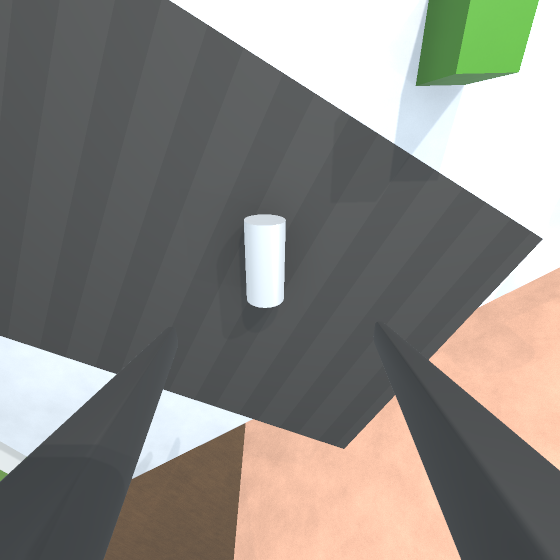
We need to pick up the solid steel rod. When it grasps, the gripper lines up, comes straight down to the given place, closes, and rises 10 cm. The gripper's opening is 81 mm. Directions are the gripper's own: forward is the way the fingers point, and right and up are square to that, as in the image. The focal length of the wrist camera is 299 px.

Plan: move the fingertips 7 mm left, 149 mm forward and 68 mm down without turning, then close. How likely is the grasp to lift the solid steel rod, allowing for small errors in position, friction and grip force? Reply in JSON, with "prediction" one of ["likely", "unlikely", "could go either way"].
{"prediction": "could go either way"}

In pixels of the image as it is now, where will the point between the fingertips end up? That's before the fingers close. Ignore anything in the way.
(267, 296)

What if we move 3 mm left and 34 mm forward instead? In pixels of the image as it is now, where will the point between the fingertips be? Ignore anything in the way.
(270, 291)

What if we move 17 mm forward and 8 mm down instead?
(275, 324)
